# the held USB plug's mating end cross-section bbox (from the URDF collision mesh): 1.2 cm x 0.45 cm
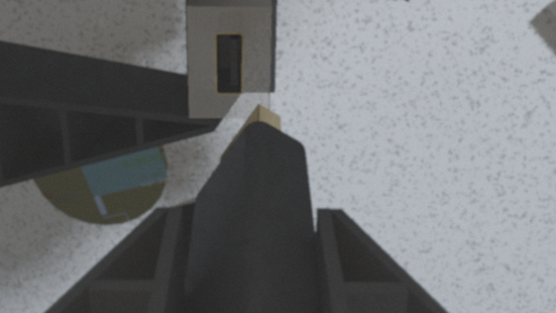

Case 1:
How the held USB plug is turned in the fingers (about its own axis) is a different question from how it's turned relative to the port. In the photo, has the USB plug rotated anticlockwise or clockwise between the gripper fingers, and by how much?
It has rotated 32° clockwise between the fingers.

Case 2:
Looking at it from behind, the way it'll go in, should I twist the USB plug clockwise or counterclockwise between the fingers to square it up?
counterclockwise

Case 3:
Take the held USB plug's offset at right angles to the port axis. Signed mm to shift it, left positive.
4.2 mm

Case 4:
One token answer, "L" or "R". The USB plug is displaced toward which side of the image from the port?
R

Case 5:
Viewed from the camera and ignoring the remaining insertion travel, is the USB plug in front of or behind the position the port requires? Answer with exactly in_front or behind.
behind

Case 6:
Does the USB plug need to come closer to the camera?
Yes.

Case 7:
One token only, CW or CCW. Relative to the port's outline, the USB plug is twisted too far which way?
CW
